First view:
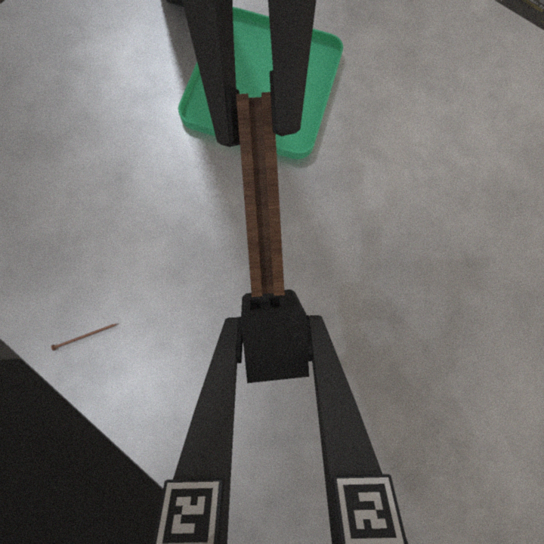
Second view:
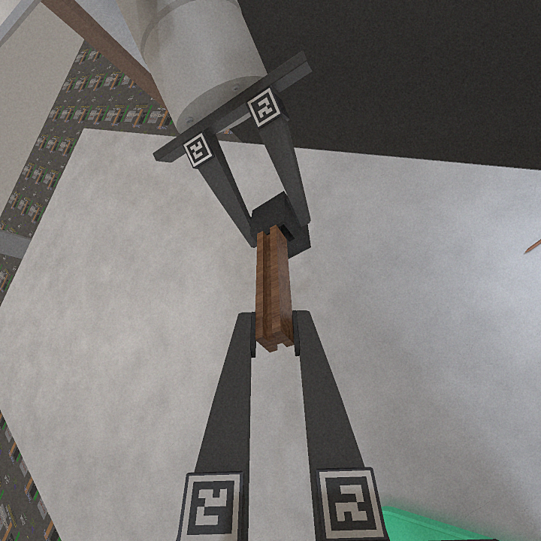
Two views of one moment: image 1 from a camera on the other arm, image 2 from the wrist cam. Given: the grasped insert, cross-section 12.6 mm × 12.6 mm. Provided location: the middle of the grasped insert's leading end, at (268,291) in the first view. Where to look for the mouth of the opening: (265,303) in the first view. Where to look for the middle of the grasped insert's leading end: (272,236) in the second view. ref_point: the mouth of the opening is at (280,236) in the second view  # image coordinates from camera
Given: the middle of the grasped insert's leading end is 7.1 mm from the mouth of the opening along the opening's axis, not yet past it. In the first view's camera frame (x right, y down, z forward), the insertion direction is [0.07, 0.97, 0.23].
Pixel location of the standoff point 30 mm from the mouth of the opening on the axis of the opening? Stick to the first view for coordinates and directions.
(259,233)
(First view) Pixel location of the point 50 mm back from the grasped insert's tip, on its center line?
(259,161)
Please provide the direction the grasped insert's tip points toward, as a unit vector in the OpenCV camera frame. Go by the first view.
[0.06, 0.98, 0.18]
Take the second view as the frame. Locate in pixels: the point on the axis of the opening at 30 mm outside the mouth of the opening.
(281,269)
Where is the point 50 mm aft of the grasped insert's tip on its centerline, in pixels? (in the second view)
(273,303)
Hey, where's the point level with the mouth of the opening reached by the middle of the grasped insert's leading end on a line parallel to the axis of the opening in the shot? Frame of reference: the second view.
(272,229)
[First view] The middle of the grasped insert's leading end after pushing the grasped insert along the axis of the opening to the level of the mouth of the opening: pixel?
(269,308)
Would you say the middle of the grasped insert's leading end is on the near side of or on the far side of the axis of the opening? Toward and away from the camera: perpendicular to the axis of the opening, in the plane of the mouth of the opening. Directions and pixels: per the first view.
Near side
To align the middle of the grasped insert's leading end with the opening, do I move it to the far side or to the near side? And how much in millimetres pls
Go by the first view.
Far side, 7.1 mm
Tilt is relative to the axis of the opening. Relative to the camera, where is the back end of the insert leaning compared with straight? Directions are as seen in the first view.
Away from the camera
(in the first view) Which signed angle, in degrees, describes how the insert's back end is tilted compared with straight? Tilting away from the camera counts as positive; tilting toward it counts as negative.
+3°
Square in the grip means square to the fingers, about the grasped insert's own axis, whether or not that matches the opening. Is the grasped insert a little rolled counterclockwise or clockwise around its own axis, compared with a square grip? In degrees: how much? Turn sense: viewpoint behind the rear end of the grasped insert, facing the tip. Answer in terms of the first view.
Counterclockwise, 29 degrees
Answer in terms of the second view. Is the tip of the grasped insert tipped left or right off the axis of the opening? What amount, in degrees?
Left, 1 degree
